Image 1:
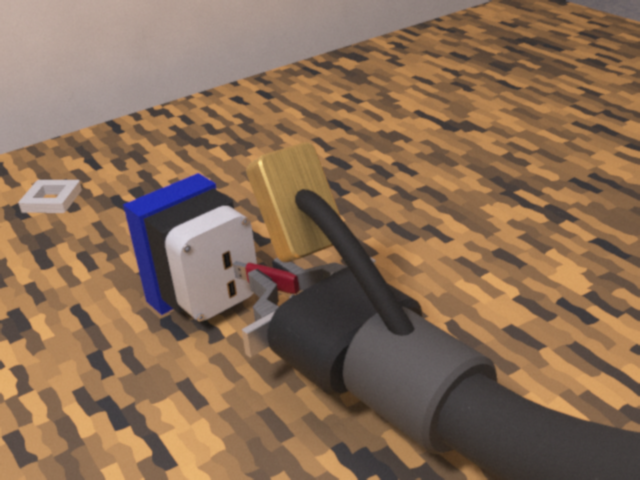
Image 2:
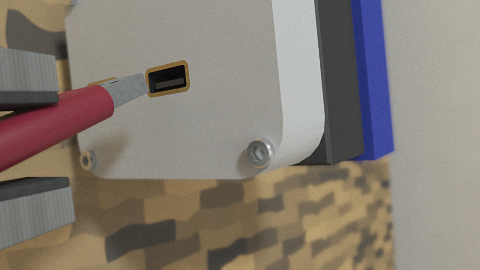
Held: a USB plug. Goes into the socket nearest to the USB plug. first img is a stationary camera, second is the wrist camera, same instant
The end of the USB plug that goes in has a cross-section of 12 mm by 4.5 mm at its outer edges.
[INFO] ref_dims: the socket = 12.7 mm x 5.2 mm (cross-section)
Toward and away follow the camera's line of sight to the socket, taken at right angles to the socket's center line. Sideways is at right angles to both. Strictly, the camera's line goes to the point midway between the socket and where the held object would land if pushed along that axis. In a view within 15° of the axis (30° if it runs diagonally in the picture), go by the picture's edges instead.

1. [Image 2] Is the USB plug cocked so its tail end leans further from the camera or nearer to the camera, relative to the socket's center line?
Nearer
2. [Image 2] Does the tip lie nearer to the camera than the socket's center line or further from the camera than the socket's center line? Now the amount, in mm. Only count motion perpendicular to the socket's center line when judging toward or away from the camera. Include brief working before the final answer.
Image 2: tip at (128, 85), socket at (166, 79)
Image 1: tip at (235, 269), socket at (227, 260)
Let g be the gap along the axis, d the offset away from image 2's camera, and s the offset downward in image 2
s ≈ 1.8 mm
In image 2 it looks 8.6 mm out along the axis: 0.72 g + 0.69 d - 0.01 s = 8.6
In image 1 it looks 1.7 mm across the axis (down is positive): 0.71 d - 0.7 s = 1.7
Solving: g = 8.0 mm, d = 4.2 mm
Answer: Further, 4.2 mm
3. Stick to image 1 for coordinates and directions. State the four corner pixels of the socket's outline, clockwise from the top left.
(222, 254), (228, 251), (231, 266), (225, 269)
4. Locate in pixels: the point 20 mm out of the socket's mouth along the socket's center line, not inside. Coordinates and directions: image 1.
(243, 271)
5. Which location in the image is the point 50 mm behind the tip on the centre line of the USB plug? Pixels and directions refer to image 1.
(293, 284)
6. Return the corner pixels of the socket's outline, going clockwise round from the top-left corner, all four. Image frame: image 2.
(147, 73), (184, 64), (187, 86), (149, 93)
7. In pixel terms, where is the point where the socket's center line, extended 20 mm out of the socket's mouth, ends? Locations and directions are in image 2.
(92, 75)
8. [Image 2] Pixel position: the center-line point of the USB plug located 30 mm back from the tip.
(4, 140)
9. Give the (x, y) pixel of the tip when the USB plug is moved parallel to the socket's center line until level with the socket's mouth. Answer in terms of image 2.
(154, 86)
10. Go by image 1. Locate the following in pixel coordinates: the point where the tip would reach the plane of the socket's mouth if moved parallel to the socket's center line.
(229, 264)
